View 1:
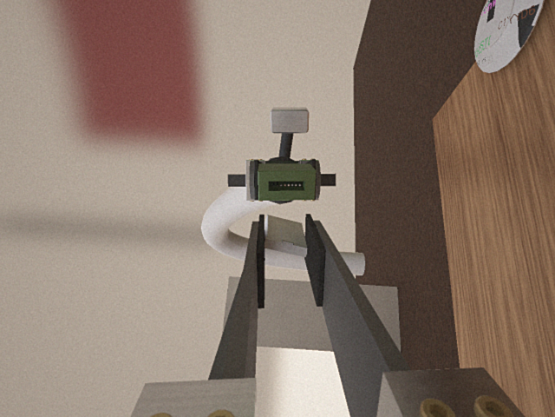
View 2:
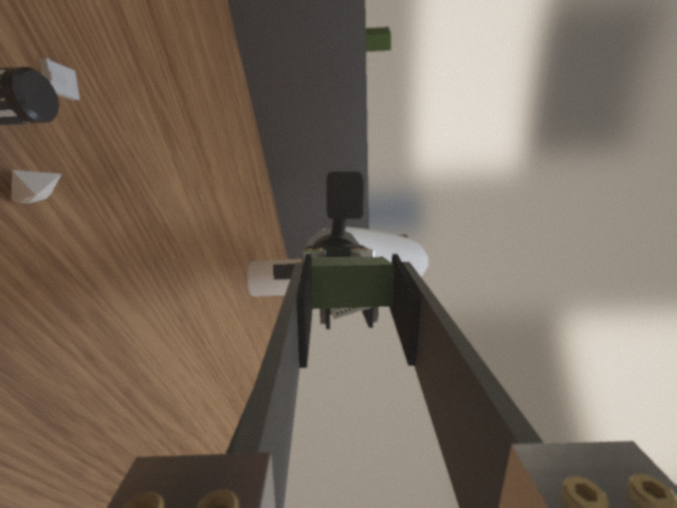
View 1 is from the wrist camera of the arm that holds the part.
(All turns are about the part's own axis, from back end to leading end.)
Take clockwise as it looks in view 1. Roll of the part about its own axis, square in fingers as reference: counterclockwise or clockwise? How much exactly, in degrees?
clockwise, 16.4°

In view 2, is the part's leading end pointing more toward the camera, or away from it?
toward
